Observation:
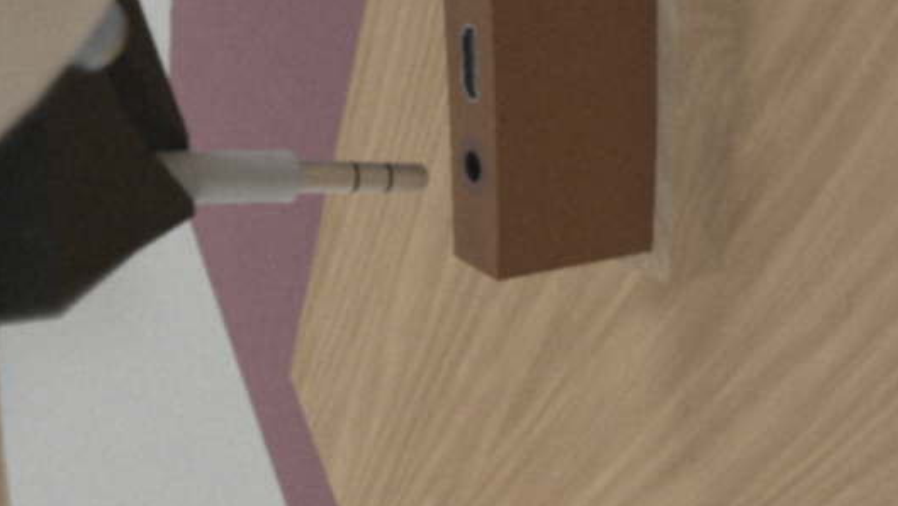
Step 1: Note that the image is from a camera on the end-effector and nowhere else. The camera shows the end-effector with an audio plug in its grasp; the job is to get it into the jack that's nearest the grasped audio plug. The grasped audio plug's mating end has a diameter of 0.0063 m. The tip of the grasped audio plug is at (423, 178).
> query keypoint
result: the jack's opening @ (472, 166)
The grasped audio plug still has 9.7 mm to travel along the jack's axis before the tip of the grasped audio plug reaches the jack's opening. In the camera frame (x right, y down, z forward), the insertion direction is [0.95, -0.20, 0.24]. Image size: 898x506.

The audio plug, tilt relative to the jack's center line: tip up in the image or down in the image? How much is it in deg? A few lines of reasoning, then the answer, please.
Tip at (423, 178)
50 mm back along its center line: (191, 177)
If it were straight, that would be at (187, 216)
The difference has a component of 36.9 px up in the image
At about 5.28 px/mm, that's 36.9 / 5.28 = 7.0 mm
Its back end leans asin(7.0 / 50) = 8° that way, so its tip points down in the image
Final answer: Down, 8 degrees

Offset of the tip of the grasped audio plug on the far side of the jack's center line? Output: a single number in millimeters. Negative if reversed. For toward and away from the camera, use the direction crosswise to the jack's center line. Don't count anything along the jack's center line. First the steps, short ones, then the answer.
Tip at (423, 178), jack at (472, 166)
Gap along the axis ≈ 9.7 mm
Pushed straight in, it lands at (464, 172)
Its miss has a component of 9.6 px farther from the camera
Scale that way ≈ 2.24 px/mm
Offset = 9.6 / 2.24 = 4.3 mm
Final answer: 4.3

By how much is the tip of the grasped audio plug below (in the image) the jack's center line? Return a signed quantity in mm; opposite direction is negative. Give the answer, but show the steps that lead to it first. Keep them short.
Tip at (423, 178), jack at (472, 166)
Gap along the axis ≈ 9.7 mm
Pushed straight in, it lands at (464, 172)
Its miss has a component of 4.8 px down in the image
Scale that way ≈ 4.75 px/mm
Offset = 4.8 / 4.75 = 1.0 mm
Final answer: 1.0

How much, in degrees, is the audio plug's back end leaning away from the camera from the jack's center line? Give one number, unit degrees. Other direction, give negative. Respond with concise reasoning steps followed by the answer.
If it were straight, the audio plug would be seen about 65° from end-on
It's seen about 58° from end-on
Its back end leans 65 - 58 = 7° closer to the camera, so its tip points farther from the camera
Final answer: -7

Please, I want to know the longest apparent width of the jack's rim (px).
33 px

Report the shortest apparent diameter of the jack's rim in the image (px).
16 px

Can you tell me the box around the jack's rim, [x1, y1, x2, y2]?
[464, 150, 481, 182]

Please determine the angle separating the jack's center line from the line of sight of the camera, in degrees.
61 degrees

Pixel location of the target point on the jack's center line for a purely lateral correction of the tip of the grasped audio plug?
(431, 172)
